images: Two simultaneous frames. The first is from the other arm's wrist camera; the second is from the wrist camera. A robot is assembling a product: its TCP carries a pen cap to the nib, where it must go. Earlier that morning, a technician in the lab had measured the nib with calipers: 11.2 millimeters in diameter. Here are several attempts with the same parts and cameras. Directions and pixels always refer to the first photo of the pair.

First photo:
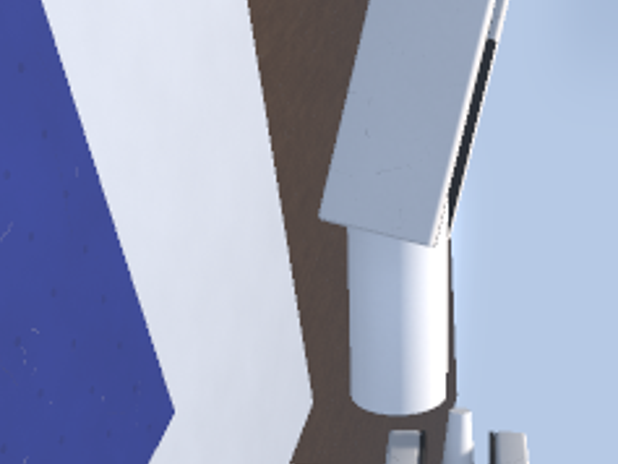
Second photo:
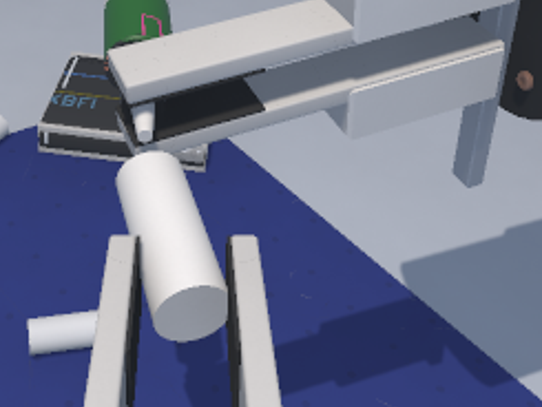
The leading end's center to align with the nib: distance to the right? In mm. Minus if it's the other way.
9.8
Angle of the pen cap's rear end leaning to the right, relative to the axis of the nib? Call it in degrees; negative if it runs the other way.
-2
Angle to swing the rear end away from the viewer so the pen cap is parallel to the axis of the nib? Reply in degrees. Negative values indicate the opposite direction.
9
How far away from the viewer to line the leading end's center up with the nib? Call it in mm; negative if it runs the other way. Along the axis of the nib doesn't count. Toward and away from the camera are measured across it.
-0.4
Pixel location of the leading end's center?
(398, 395)
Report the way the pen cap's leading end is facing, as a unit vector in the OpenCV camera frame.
[-0.01, 0.96, 0.29]

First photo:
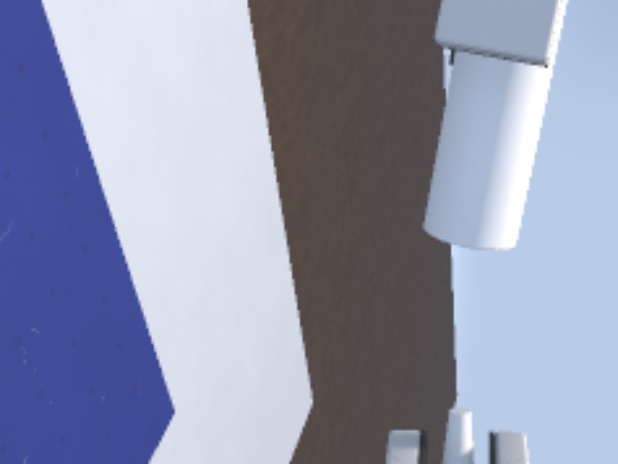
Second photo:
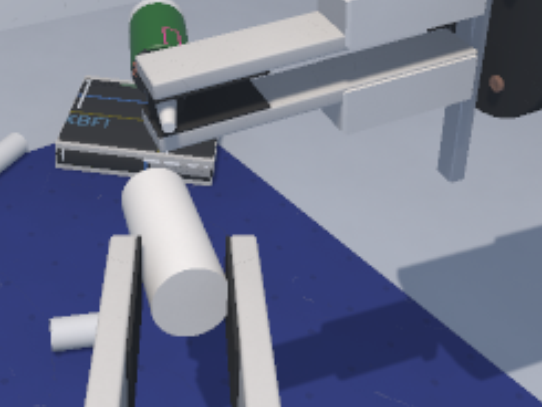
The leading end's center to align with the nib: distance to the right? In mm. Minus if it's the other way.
-0.5
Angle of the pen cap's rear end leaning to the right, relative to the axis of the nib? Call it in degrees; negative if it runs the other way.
9
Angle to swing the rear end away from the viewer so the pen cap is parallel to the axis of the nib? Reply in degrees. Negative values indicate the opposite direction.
8
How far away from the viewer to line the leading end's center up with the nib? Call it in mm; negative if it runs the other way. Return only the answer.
-5.1
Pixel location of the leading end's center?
(469, 236)
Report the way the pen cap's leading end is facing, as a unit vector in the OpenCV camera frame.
[-0.18, 0.95, 0.27]

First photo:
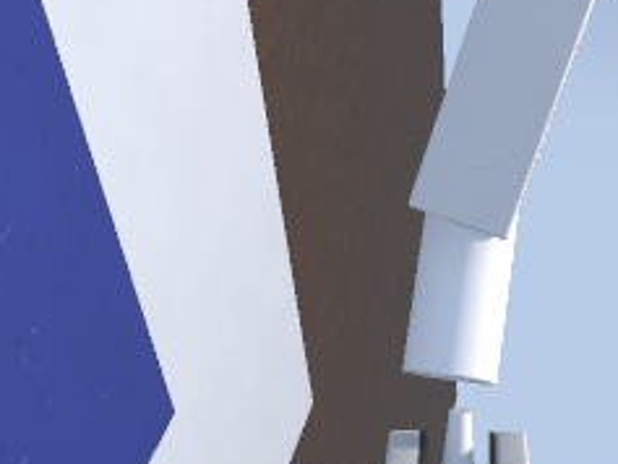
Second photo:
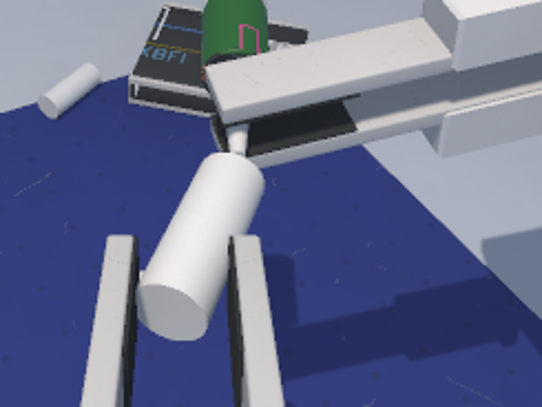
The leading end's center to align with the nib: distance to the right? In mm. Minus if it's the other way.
1.9
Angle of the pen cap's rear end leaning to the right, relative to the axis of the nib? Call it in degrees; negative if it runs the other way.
6
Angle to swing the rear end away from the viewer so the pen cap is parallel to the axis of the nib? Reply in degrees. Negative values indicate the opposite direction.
-18
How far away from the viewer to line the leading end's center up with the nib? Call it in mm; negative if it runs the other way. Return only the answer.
-1.4
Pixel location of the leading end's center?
(449, 378)
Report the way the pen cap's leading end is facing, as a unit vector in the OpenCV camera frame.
[-0.14, 0.98, -0.17]

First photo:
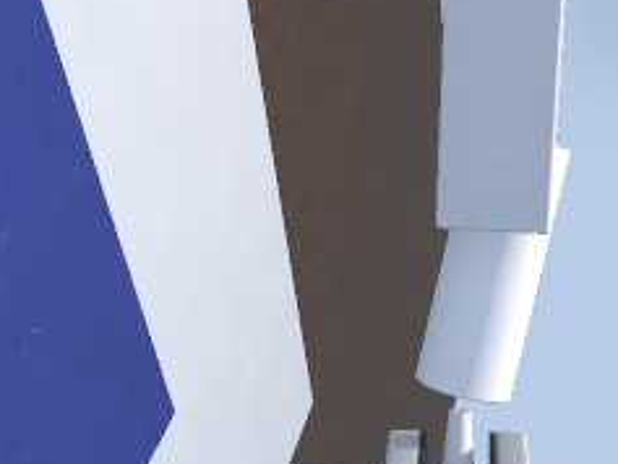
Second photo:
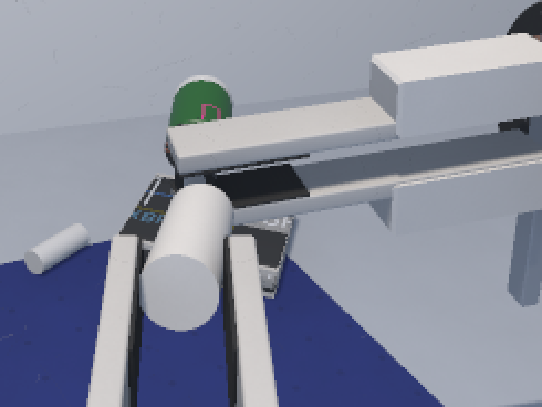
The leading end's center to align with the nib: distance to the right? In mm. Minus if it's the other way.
-0.2
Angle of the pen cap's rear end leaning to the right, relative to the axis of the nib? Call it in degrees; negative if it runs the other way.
11
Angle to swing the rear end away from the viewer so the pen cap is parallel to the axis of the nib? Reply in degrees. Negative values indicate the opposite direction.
-3
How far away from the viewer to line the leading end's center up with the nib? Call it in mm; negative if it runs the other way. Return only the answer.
2.5
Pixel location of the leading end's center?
(462, 387)
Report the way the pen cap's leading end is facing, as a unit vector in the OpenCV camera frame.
[-0.23, 0.97, 0.08]
